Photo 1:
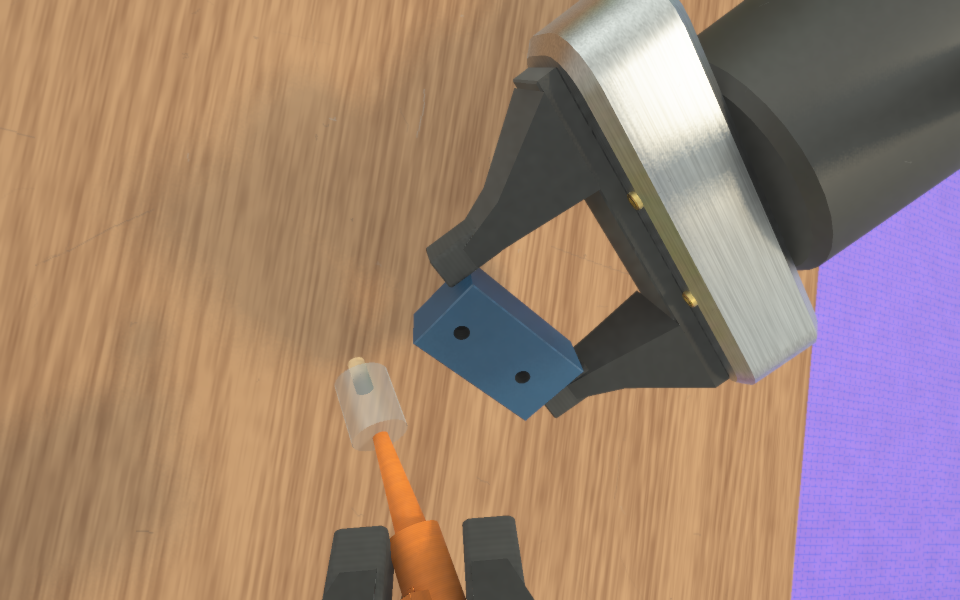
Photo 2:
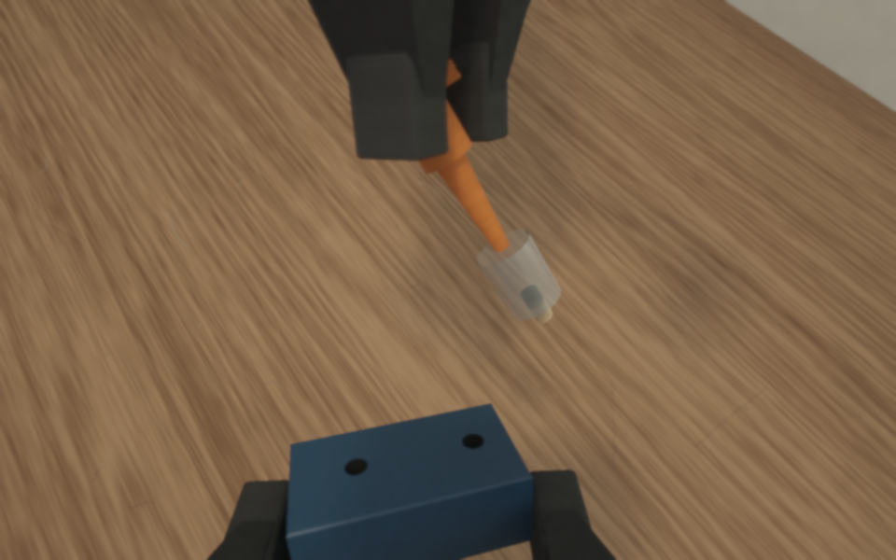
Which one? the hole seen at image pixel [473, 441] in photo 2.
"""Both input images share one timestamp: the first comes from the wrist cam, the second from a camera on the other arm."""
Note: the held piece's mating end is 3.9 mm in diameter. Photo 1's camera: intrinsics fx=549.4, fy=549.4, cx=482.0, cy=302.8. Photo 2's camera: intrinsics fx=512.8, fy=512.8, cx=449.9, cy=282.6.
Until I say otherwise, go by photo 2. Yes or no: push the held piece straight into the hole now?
No. Swing the held piece's tail end 27.5 degrees right and 7.5 degrees away from the camera, pivoting on its leading end. Move the held piece 15.3 mm left and 21.3 mm toward the camera. Then push it straight in.
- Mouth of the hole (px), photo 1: x=461, y=332
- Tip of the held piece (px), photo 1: x=355, y=362
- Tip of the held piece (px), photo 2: x=544, y=317
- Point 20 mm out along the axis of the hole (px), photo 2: x=469, y=355
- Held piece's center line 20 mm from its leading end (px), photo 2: x=502, y=246
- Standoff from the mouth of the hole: 17.1 mm
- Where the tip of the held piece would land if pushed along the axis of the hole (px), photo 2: x=543, y=382
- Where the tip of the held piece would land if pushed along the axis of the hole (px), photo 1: x=362, y=324
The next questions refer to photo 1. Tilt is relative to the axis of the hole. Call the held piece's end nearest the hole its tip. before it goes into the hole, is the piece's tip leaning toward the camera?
yes
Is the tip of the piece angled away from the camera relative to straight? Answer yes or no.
no
